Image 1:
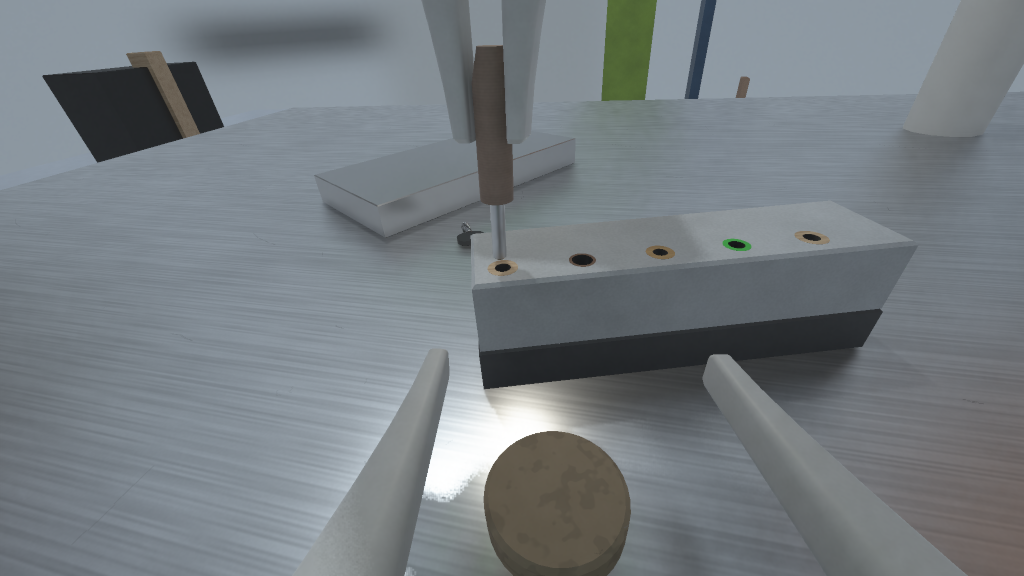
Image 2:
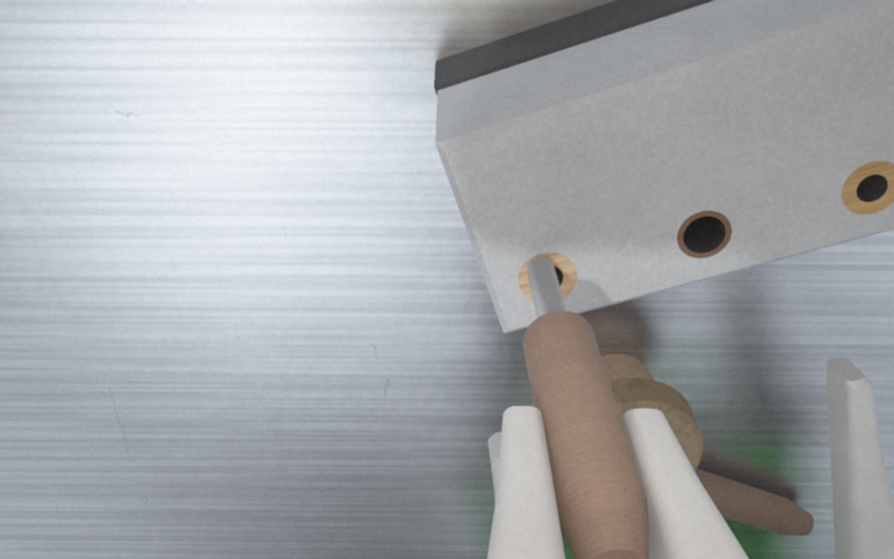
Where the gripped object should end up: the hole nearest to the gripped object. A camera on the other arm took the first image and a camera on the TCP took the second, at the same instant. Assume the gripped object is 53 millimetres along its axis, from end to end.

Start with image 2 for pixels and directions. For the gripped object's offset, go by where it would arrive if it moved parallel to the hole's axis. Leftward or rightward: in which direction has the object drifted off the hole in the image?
Leftward
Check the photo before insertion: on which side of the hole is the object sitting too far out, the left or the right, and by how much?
The left, 1 mm
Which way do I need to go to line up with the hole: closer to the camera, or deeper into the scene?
Deeper into the scene.
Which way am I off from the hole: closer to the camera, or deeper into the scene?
Closer to the camera.
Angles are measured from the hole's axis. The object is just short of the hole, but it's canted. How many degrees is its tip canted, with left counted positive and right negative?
+2°
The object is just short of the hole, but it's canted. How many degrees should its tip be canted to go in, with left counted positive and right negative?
-2°
